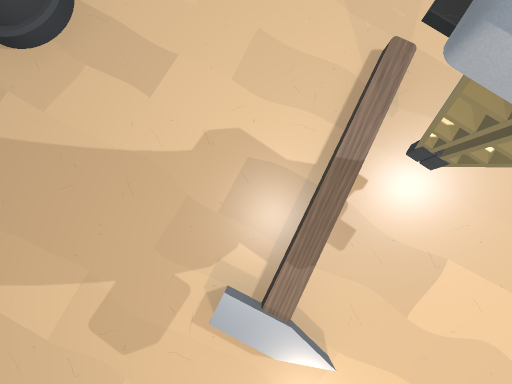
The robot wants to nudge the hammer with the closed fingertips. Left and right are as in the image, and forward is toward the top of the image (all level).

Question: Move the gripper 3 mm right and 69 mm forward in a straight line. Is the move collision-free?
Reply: Yes
